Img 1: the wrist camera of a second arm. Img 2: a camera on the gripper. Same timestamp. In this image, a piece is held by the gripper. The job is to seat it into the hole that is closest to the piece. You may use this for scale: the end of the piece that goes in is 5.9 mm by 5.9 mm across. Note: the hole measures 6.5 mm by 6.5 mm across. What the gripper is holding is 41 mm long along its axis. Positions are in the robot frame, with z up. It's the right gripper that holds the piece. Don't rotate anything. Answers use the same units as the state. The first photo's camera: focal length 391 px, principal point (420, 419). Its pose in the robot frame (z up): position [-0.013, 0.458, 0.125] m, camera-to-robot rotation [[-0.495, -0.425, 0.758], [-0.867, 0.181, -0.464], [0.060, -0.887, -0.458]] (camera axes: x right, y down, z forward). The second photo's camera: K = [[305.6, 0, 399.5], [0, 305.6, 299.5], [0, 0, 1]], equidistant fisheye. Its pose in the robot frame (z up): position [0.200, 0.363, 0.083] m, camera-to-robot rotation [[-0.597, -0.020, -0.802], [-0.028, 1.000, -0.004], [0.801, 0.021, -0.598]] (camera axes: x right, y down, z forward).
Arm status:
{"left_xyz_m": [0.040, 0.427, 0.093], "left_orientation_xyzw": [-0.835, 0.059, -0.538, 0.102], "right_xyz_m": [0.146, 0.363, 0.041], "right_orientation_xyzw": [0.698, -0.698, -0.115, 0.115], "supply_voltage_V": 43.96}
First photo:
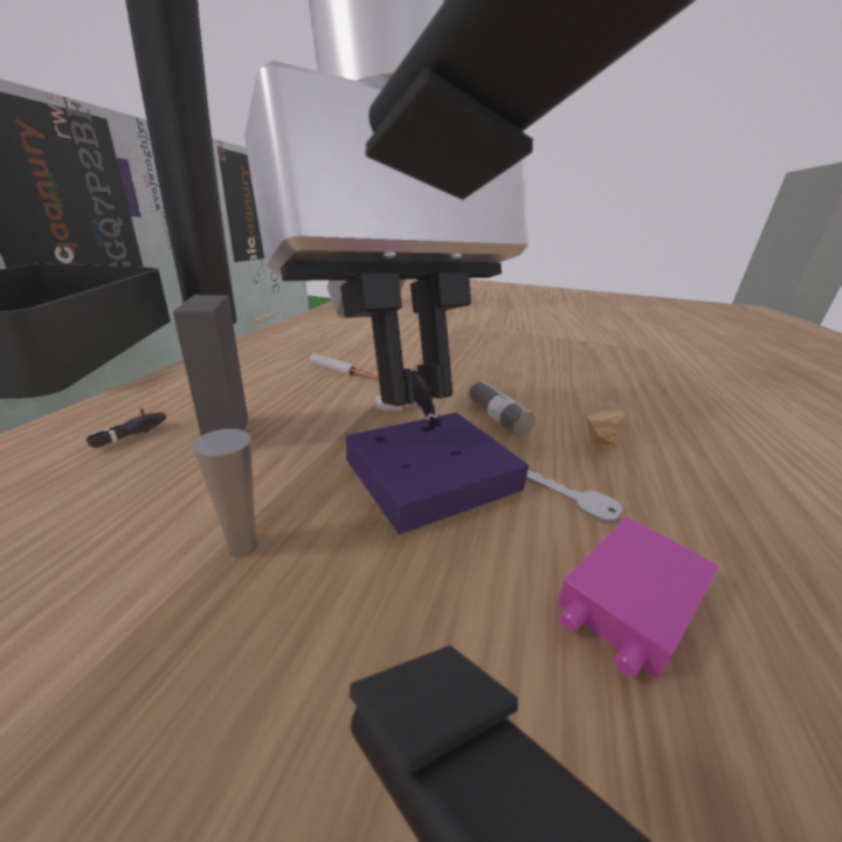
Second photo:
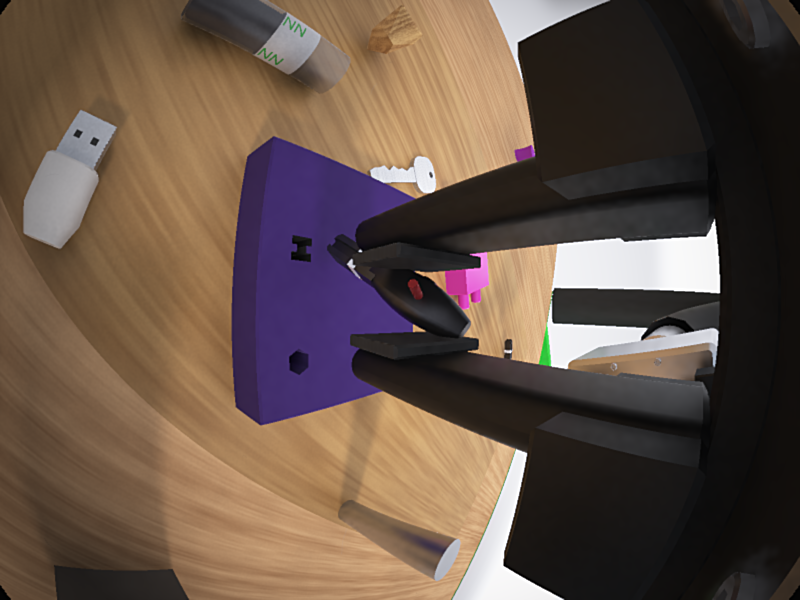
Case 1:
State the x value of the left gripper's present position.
0.040
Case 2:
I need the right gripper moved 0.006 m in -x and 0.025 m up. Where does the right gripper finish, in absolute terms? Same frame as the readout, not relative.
[0.140, 0.363, 0.066]
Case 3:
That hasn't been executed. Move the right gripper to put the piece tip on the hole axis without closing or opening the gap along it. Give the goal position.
[0.153, 0.364, 0.041]
